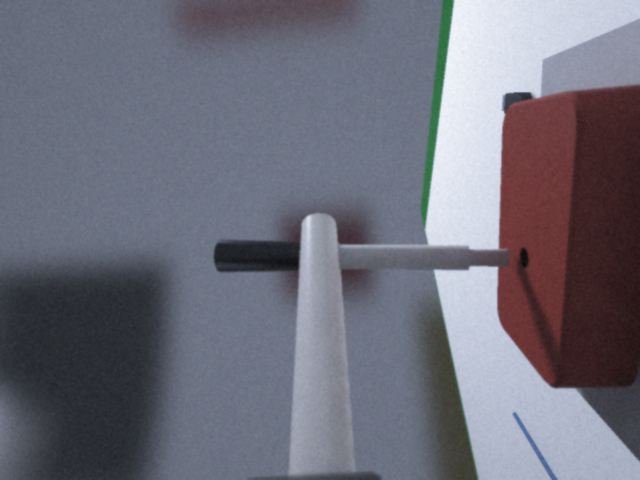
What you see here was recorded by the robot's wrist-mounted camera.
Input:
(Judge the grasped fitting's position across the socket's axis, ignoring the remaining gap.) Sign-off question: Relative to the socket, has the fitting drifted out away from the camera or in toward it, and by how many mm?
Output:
Out away from the camera, 5.4 mm
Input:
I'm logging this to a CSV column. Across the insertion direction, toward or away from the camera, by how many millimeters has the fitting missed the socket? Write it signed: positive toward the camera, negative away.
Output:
-5.4
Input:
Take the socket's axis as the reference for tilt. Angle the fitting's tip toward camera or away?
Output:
away
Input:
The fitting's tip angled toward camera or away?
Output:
toward
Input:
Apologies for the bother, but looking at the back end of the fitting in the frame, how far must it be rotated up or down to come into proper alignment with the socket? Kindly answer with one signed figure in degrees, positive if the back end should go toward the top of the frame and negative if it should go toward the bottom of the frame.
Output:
-4°
